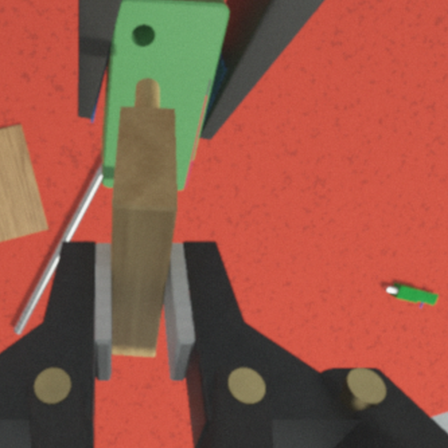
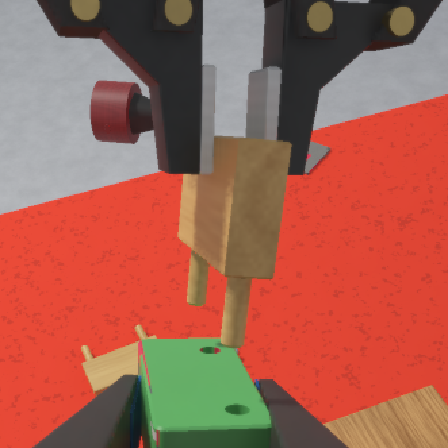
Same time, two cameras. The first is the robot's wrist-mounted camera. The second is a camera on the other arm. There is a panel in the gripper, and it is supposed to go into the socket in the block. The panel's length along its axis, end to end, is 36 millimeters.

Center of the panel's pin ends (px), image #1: (143, 151)
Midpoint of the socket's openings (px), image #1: (134, 105)
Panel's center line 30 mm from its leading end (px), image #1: (138, 265)
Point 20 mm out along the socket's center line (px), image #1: (138, 164)
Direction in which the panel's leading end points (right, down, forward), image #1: [0.07, -0.73, 0.68]
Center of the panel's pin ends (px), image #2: (212, 323)
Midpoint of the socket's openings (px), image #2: (222, 376)
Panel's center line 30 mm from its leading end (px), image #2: (227, 172)
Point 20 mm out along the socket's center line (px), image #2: (226, 282)
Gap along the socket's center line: 10.3 mm
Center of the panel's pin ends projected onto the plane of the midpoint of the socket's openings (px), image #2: (210, 369)
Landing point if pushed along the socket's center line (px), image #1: (140, 123)

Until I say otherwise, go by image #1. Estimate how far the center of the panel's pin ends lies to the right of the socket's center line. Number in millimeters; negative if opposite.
1.0

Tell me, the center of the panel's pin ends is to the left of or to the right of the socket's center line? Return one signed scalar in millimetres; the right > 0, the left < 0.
1.0

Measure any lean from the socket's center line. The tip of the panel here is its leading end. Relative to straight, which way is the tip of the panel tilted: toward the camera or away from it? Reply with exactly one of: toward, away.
toward

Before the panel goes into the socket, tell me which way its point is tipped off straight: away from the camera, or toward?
Toward

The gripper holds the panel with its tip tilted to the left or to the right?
The tip is tilted to the right.

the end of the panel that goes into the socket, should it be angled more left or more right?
left

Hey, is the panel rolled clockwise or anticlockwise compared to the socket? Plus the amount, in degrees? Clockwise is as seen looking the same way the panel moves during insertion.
Anticlockwise, 4 degrees

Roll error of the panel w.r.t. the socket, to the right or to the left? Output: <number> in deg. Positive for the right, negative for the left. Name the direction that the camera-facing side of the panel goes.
-4

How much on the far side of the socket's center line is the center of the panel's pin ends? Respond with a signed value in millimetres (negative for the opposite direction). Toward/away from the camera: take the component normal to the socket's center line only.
4.9

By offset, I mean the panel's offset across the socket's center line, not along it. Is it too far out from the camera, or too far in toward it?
Too far out from the camera, 4.9 mm.

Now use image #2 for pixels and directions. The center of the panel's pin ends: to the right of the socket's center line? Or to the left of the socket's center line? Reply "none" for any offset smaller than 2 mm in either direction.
Left

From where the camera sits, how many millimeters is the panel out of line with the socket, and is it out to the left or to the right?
2.6 mm, to the left
